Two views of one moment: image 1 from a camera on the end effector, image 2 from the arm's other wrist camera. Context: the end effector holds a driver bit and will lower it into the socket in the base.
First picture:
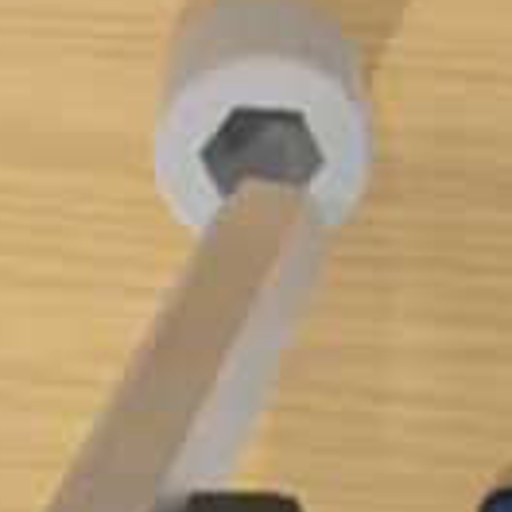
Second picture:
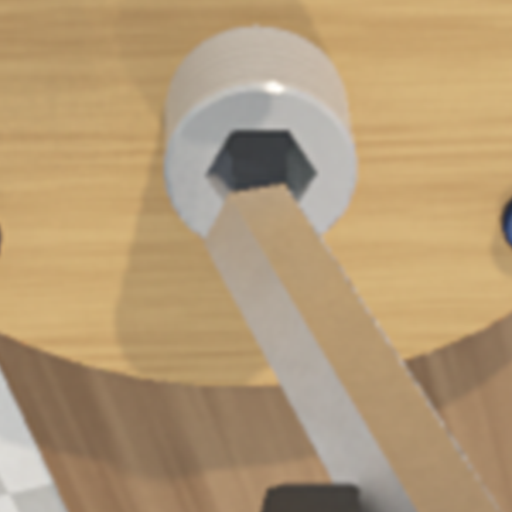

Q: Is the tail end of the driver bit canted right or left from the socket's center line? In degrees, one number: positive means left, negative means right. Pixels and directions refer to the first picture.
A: +15

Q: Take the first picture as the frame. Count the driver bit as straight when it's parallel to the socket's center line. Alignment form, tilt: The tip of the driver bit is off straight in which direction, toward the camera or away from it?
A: The tip is off straight by 2° away from the camera.

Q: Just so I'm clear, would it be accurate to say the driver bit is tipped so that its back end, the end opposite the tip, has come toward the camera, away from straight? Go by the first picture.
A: Yes
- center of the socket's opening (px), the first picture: [262, 158]
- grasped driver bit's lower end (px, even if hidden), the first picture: [273, 228]
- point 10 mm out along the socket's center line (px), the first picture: [264, 226]
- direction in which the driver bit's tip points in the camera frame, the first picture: [0.35, -0.55, 0.76]
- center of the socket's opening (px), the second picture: [261, 174]
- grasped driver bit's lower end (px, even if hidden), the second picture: [256, 229]
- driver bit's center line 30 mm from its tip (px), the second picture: [385, 444]
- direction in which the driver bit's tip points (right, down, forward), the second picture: [-0.35, -0.56, 0.75]
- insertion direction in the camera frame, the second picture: [-0.09, -0.59, 0.80]
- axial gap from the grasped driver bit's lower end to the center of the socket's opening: 9.7 mm
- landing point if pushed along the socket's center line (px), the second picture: [253, 171]
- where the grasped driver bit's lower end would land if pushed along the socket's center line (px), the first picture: [270, 162]
